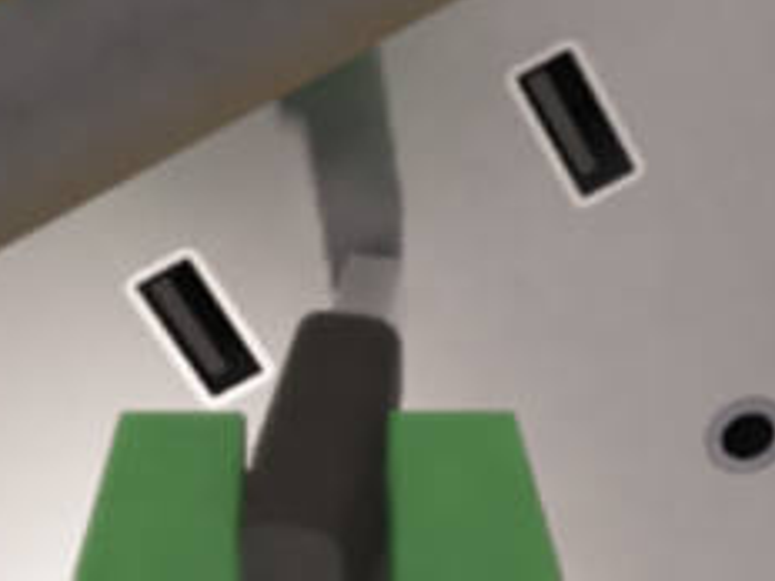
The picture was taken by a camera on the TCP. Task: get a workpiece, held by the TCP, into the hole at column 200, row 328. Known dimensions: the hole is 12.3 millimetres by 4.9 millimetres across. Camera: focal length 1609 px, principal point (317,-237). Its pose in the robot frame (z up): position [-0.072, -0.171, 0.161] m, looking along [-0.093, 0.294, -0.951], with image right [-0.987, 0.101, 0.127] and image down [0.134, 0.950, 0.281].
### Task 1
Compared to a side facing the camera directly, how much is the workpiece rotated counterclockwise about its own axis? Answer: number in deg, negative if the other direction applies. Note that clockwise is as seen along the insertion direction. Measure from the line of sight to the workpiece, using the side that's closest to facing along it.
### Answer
13
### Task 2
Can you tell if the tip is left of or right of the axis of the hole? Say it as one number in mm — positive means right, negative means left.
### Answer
13.2
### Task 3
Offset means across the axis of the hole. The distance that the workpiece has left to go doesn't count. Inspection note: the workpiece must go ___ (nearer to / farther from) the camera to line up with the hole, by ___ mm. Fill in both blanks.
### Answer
Nearer to, 2.1 mm
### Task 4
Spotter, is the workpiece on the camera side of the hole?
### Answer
No
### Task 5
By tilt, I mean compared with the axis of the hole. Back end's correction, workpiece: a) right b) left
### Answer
a
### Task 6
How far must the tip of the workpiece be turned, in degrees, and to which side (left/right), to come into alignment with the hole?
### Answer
18 degrees, left
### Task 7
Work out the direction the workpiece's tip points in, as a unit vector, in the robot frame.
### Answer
[-0.31, 0.07, -0.95]
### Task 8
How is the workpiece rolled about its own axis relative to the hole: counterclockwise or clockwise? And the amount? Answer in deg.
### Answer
Clockwise, 28°
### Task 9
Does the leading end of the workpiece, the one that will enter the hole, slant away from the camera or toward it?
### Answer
away
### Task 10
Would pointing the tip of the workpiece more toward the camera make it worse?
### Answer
No
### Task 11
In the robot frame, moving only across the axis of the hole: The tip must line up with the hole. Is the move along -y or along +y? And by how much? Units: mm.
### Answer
-y, 1.5 mm
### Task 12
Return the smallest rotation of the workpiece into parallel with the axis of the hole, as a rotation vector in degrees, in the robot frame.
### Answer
[-4, -18, 0]
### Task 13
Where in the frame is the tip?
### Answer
(376,324)
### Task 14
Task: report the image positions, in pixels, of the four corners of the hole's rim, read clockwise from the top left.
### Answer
(131,284), (188,253), (267,371), (212,401)
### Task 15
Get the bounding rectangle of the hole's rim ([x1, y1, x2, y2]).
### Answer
[131, 253, 267, 401]
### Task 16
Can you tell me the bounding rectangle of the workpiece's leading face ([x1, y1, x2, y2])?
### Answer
[346, 251, 407, 397]
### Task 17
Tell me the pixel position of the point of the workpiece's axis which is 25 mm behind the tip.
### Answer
(312,556)
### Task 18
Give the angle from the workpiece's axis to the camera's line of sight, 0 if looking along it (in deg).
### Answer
34°
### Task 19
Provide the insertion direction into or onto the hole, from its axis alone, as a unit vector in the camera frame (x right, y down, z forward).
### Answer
[-0.13, -0.28, 0.95]
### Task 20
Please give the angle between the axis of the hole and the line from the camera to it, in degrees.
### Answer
36°
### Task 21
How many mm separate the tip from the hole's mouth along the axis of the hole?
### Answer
1.0 mm
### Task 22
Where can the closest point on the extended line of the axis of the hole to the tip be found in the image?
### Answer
(201,336)
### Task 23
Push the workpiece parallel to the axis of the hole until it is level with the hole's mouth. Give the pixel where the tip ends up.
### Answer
(374,317)
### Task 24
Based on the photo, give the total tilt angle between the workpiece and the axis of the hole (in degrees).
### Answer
19°
